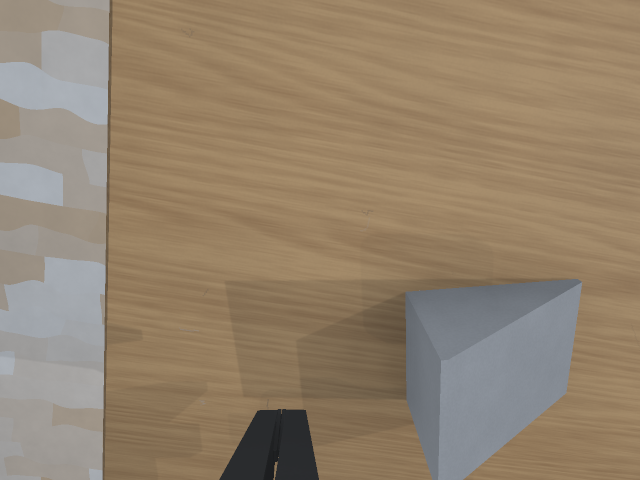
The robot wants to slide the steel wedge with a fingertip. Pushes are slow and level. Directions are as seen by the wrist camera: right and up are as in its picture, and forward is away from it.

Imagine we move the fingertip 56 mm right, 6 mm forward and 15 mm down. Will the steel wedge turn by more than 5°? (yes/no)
yes
